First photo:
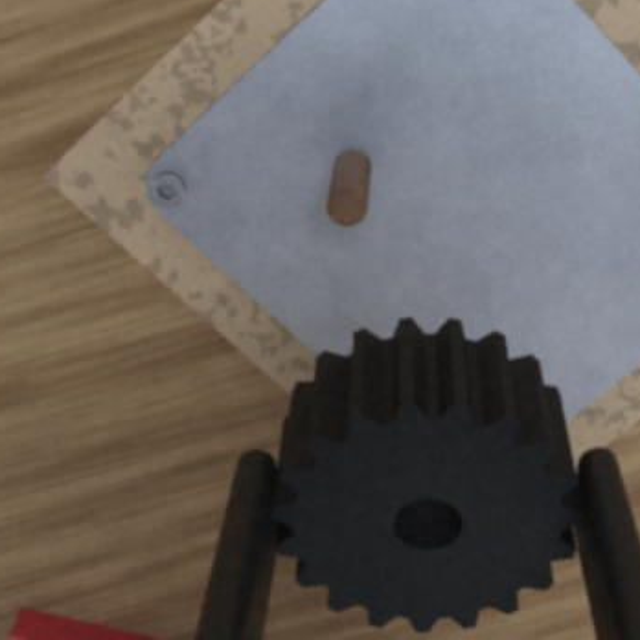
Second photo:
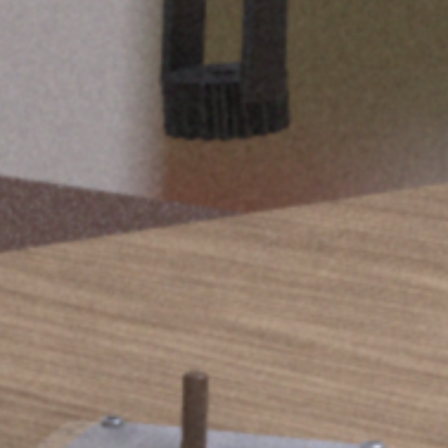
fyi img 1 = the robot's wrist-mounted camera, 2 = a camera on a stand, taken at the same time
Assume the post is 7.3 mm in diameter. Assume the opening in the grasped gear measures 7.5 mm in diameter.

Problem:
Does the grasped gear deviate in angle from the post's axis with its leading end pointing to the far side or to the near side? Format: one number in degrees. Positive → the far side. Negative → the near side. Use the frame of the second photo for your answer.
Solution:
+5

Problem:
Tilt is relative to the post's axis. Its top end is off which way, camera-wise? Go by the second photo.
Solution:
Toward the camera.

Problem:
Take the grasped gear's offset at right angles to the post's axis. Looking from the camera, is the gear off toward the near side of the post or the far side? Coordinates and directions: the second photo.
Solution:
Near side

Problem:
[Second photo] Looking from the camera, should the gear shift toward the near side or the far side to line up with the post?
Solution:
Far side
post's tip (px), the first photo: (346, 208)
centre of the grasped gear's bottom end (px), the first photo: (424, 432)
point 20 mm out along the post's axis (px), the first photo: (340, 255)
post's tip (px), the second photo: (196, 373)
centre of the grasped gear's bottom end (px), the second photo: (227, 128)
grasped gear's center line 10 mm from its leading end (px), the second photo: (224, 91)
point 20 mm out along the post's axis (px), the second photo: (198, 301)
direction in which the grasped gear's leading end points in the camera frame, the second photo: [0.07, 0.98, 0.20]
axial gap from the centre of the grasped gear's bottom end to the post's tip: 69.5 mm
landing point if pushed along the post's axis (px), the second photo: (218, 383)
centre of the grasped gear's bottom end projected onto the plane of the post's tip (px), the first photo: (420, 215)
